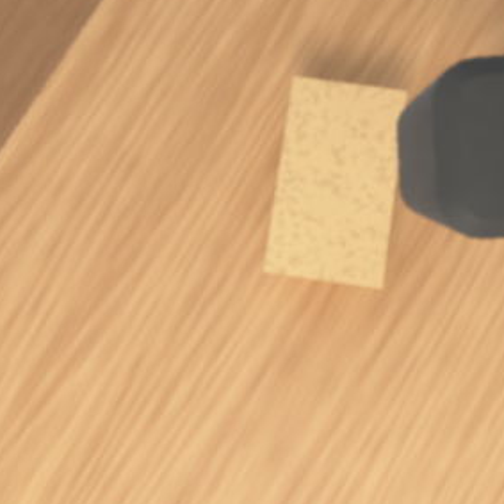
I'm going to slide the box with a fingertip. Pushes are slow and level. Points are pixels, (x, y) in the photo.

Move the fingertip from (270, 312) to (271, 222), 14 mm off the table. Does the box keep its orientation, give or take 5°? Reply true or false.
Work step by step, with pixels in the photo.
In the photo, it goes mostly up.
The center of mass is at (336, 184).
The push's line passes left of the center of mass.
Pushing up, left of the center of mass, turns it clockwise.
Answer: false
